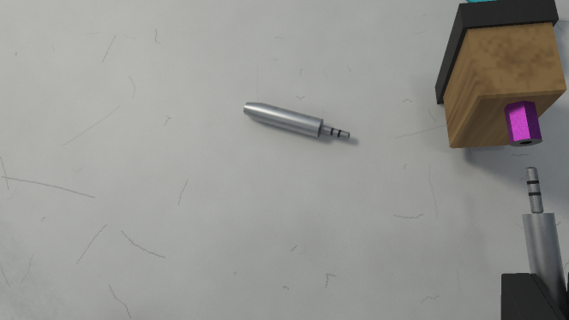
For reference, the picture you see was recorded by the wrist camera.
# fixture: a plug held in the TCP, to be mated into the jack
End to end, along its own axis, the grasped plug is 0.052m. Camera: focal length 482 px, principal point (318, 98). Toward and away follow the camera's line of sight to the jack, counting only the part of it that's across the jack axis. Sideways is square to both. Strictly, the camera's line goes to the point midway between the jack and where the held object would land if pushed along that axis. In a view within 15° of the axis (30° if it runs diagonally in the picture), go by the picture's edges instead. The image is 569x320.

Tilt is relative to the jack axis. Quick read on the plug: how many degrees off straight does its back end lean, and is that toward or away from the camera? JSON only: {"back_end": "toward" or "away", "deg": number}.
{"back_end": "away", "deg": 5}
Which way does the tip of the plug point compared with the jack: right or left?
Right
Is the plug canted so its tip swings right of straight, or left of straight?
Right
